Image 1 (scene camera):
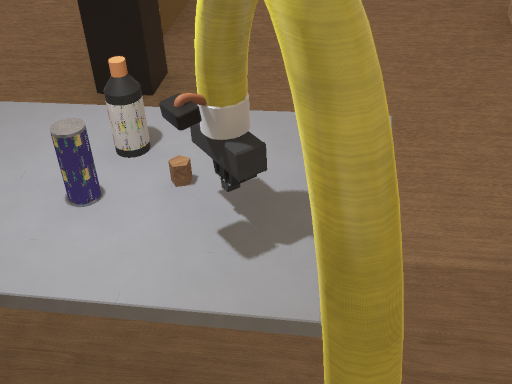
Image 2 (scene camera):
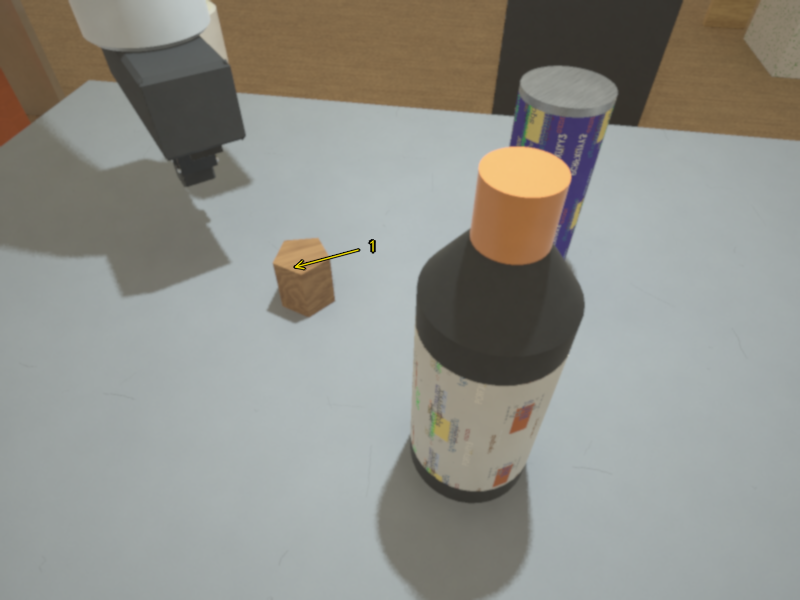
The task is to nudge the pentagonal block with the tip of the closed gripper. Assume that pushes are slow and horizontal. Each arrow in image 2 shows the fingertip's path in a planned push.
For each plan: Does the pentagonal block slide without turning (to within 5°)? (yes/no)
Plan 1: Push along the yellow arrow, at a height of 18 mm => no
